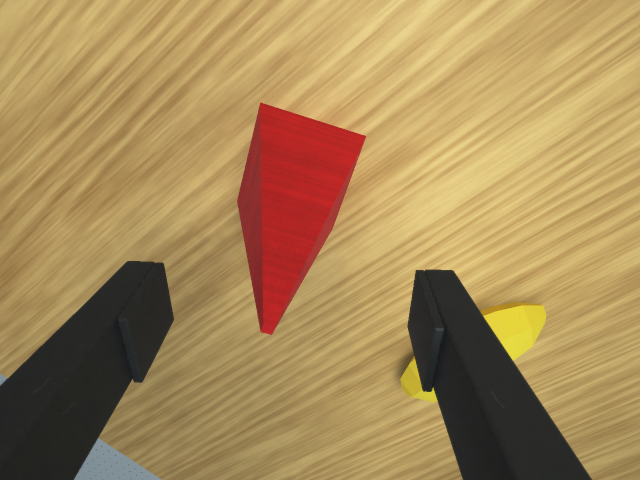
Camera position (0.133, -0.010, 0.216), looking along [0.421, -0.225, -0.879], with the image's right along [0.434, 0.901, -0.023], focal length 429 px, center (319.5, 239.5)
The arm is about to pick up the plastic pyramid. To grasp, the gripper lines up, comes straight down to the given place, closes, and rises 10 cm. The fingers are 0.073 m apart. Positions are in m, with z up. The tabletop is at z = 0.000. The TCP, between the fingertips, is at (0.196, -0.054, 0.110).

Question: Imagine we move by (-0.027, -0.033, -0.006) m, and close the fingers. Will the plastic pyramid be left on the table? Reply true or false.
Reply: true
